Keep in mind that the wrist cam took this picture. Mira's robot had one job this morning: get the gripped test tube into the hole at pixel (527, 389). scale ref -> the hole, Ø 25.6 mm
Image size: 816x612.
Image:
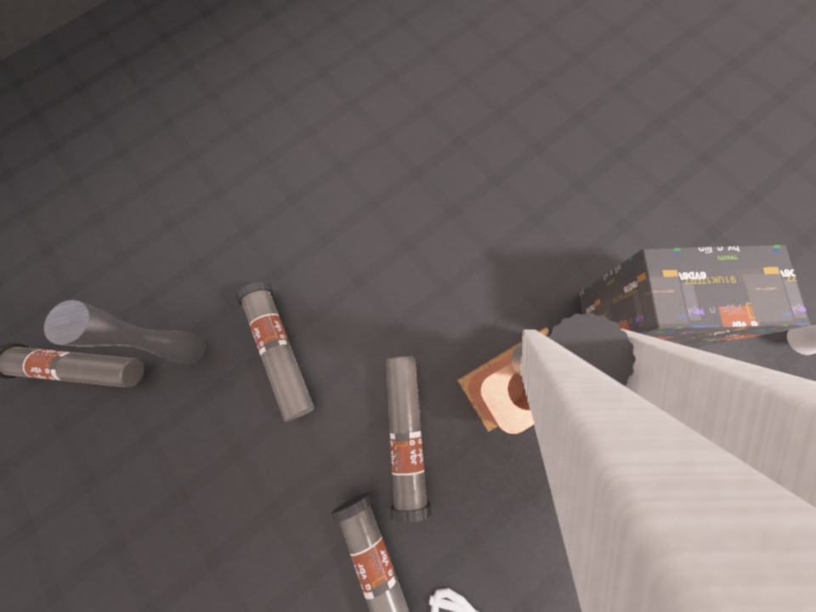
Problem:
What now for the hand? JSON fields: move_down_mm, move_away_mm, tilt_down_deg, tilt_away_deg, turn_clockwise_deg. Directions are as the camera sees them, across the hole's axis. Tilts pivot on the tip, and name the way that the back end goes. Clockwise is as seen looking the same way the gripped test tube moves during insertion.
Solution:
{"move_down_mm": 18.6, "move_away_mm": 0.5, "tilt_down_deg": -1, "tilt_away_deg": 9, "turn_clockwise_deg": 0}

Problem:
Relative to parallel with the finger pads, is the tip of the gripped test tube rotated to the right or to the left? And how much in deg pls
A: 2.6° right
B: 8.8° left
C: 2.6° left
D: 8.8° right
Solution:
D
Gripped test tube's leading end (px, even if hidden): (529, 360)
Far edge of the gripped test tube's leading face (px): (546, 360)
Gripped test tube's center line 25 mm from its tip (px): (537, 359)
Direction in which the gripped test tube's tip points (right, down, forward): [0.15, 0.16, 0.97]
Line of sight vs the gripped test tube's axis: 10.0°
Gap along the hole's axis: 6.0 mm
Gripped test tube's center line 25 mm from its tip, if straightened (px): (544, 359)
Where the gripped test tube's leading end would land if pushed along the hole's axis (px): (526, 360)
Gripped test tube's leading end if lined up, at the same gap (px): (530, 390)
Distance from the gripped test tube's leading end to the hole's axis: 18.6 mm
